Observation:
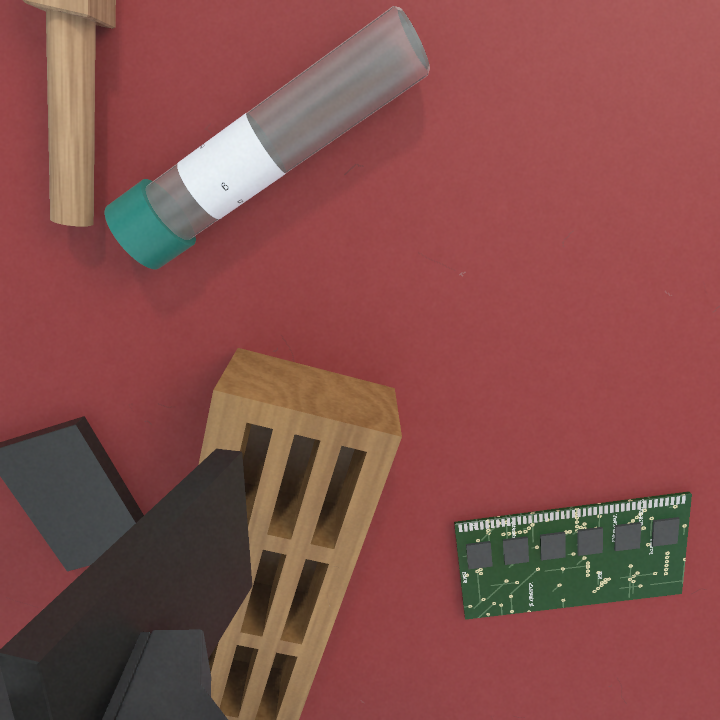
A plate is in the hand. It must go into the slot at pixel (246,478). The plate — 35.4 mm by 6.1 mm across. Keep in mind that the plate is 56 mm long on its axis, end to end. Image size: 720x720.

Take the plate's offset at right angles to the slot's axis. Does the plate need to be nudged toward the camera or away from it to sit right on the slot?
Away from it
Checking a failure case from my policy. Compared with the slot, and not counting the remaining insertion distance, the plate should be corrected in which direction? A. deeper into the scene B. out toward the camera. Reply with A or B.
A
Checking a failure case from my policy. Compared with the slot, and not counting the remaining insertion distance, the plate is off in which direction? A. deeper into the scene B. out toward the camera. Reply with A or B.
B
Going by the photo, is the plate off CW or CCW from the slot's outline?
It's off 17° CCW.
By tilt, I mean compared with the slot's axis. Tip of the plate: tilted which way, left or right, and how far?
14° to the right
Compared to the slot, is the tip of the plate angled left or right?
Right.
